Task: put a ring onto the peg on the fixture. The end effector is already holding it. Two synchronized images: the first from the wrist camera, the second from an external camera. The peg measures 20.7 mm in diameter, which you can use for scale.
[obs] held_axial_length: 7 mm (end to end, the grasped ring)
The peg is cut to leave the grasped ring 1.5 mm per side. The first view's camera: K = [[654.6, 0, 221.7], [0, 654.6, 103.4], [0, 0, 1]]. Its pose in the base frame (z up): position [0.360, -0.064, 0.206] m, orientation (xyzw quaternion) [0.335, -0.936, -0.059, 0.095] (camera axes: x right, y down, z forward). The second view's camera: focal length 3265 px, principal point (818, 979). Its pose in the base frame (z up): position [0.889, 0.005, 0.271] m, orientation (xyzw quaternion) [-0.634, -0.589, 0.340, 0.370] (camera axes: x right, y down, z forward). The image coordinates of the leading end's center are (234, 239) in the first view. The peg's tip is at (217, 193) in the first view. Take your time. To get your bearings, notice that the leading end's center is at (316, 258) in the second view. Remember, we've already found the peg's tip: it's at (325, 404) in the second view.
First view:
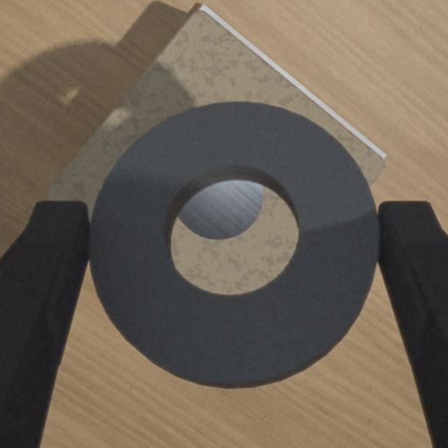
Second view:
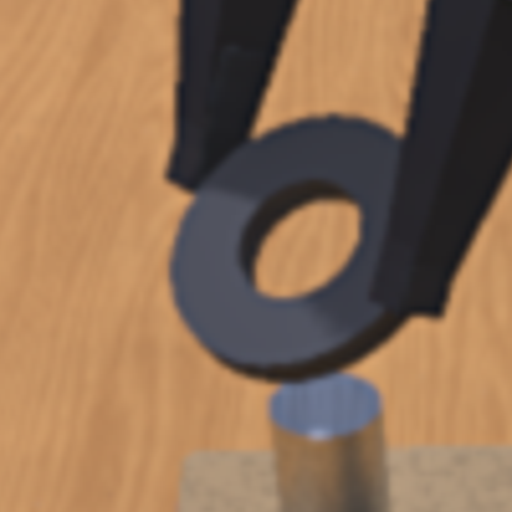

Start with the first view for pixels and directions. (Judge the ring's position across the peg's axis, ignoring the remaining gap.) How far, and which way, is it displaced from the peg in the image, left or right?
5 mm right
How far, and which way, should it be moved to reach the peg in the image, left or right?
5 mm left
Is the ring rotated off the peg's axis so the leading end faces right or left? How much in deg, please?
3.4° right
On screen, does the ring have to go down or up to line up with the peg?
Up
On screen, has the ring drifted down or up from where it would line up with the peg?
Down
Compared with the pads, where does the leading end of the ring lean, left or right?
right
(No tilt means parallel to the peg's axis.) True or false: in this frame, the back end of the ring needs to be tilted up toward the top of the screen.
False
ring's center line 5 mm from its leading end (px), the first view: (231, 230)
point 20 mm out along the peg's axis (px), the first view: (211, 209)
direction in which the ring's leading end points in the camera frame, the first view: [0.11, 0.51, 0.86]
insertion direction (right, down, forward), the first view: [0.06, -0.01, 1.00]
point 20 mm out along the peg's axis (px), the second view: (315, 309)
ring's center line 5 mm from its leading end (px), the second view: (303, 243)
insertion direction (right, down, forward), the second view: [-0.02, 0.72, 0.70]
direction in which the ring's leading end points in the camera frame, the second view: [0.31, 0.34, 0.89]
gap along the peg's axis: 26 mm
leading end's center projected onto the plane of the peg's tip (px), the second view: (328, 383)
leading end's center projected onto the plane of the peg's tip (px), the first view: (238, 213)
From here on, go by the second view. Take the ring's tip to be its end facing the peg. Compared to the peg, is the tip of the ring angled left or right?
Right.
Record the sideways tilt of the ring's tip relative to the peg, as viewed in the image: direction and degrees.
Right, 23.0°
